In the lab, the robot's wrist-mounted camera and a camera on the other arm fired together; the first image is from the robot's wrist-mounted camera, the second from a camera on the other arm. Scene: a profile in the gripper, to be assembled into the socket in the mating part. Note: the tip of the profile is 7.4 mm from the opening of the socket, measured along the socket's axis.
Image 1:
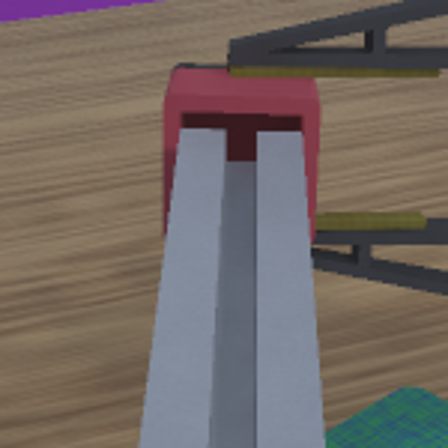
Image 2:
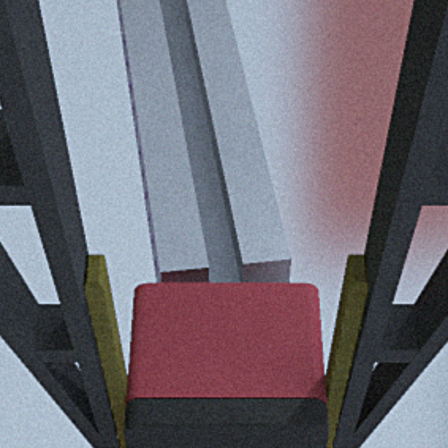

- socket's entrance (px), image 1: (240, 172)
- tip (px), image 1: (239, 185)
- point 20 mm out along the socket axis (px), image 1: (239, 208)
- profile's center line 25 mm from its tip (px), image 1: (237, 255)
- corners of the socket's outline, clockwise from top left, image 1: (180, 111), (303, 115), (298, 232), (179, 228)
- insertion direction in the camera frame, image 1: [-0.01, -0.39, 0.92]
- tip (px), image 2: (226, 313)
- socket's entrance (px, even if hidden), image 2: (226, 347)
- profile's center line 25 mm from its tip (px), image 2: (206, 209)
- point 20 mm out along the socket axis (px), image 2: (226, 258)
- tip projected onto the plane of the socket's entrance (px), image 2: (226, 348)
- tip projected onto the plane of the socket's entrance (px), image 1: (240, 173)
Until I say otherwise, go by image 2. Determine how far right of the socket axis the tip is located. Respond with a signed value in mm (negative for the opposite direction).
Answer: 0
